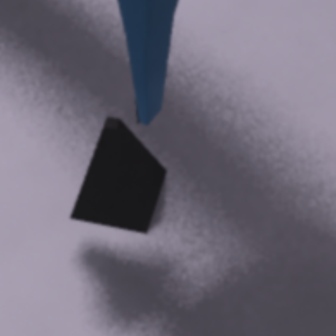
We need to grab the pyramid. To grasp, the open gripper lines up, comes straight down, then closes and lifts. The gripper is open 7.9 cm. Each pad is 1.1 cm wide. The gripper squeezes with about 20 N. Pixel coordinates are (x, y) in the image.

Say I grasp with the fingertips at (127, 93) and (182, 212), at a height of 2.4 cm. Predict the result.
It slips out as the fingers close.
